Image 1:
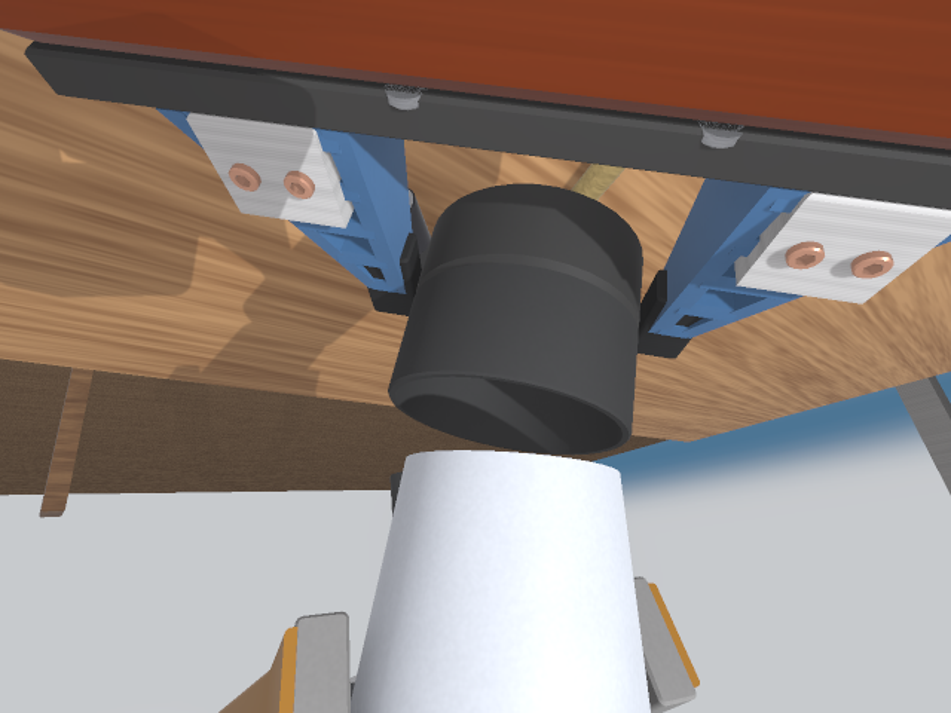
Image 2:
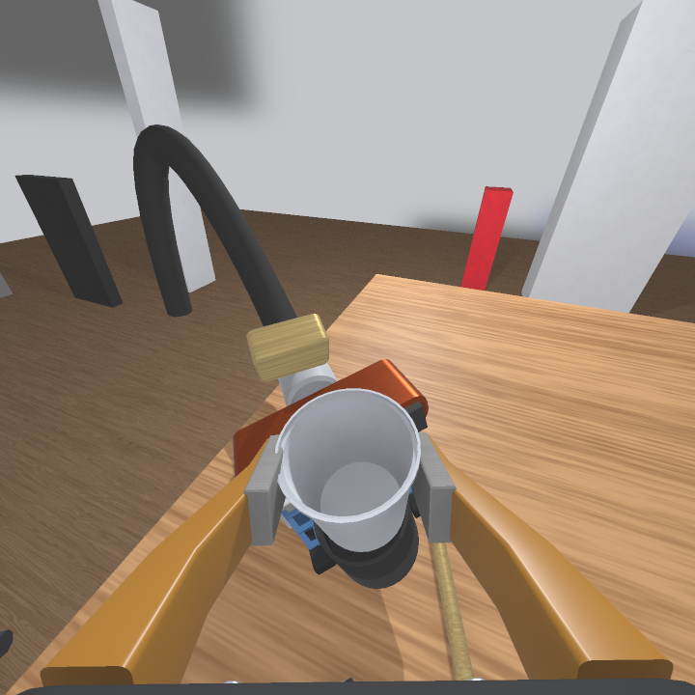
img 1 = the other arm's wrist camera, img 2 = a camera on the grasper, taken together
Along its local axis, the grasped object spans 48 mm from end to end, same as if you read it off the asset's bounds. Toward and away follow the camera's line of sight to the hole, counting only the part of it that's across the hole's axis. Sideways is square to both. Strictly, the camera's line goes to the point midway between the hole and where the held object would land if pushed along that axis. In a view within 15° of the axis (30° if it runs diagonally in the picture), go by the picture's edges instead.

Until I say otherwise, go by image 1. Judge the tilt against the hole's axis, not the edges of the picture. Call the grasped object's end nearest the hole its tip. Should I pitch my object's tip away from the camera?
Yes.
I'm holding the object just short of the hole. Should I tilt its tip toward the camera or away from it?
Away from the camera.
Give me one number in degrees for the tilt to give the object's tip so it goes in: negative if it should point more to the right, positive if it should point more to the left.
-7°
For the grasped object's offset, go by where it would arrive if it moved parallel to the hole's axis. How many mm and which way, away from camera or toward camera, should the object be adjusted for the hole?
2 mm toward the camera.
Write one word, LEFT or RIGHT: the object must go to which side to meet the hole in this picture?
LEFT
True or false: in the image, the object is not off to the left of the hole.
True
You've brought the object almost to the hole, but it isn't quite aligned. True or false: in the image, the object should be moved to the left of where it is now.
True
